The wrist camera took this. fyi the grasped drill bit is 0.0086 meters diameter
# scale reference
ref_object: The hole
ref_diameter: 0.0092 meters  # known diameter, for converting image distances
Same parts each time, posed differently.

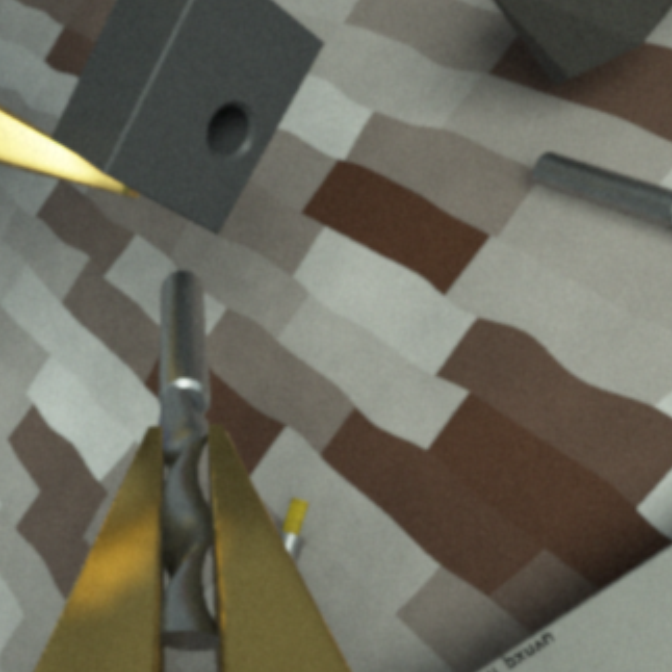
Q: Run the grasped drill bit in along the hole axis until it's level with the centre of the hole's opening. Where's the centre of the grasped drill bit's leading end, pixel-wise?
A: (173, 280)

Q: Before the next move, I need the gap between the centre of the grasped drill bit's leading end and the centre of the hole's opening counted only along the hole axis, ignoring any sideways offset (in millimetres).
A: 4

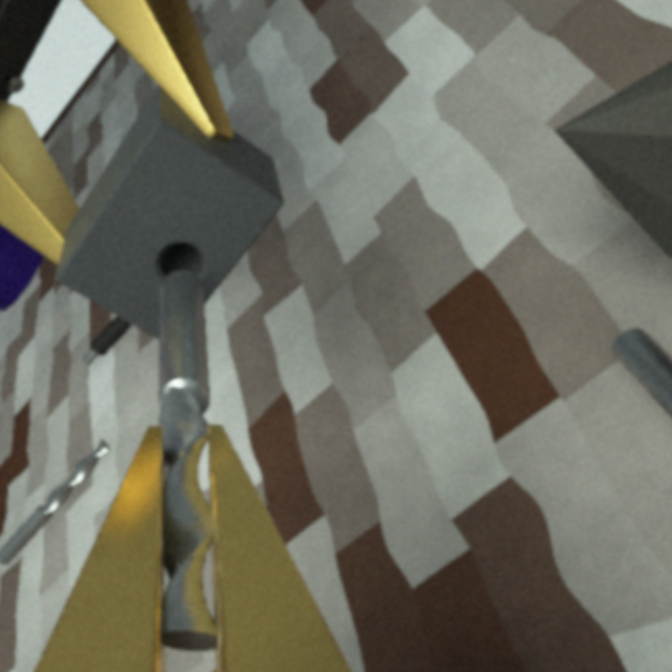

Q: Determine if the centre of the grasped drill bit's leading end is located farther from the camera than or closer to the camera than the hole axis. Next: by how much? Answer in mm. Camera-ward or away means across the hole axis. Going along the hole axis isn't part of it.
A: 0 mm

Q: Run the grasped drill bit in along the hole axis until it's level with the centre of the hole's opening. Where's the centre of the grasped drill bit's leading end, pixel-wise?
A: (181, 265)

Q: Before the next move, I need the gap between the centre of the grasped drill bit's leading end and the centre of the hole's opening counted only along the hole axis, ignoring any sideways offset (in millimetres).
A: 10
